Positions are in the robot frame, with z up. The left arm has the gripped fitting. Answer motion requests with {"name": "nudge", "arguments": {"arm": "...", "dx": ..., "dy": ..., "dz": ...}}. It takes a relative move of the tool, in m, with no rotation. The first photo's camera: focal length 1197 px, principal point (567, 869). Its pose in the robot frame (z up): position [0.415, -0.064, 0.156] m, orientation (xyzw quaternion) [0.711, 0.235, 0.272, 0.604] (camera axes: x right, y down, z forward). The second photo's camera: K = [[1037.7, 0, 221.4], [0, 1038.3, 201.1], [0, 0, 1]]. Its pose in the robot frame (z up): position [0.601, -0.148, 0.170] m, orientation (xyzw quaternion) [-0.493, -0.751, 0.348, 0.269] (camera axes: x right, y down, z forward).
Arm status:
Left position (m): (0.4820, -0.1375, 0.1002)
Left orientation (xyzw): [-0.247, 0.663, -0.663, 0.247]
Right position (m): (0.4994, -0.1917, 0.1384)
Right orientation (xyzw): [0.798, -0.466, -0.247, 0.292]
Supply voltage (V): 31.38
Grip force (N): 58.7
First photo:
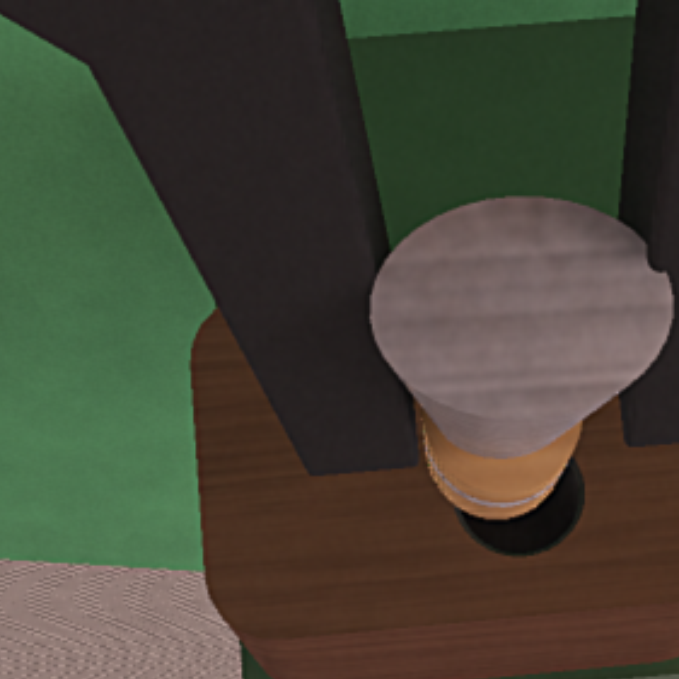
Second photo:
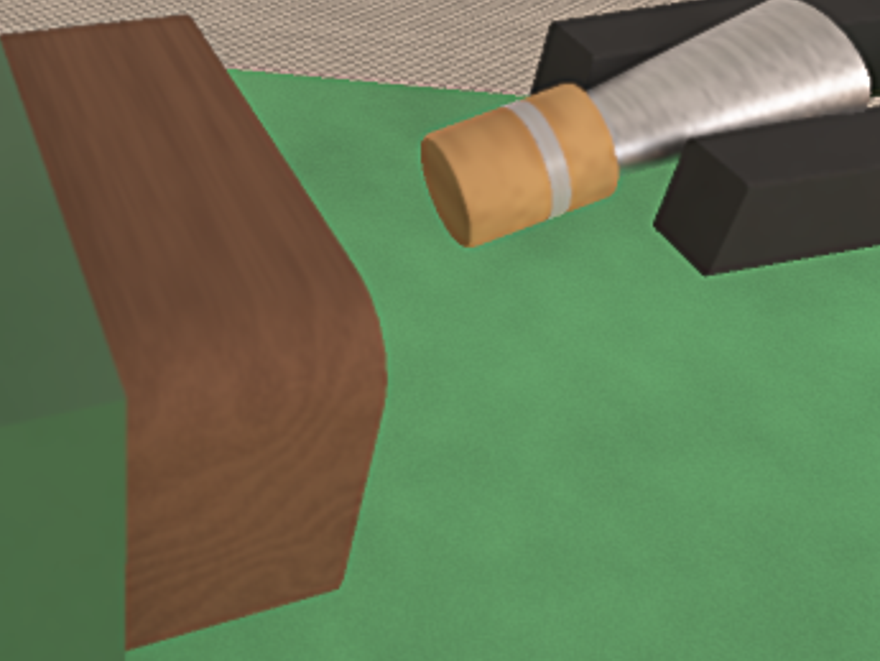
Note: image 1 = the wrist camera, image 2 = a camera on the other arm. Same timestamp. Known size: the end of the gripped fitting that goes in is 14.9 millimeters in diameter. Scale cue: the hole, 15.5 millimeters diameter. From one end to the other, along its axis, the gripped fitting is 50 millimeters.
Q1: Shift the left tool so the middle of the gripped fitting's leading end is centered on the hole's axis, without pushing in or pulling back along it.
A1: {"name": "nudge", "arguments": {"arm": "left", "dx": 0.0019, "dy": 0.0017, "dz": -0.0055}}
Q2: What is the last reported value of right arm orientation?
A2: [0.798, -0.466, -0.247, 0.292]
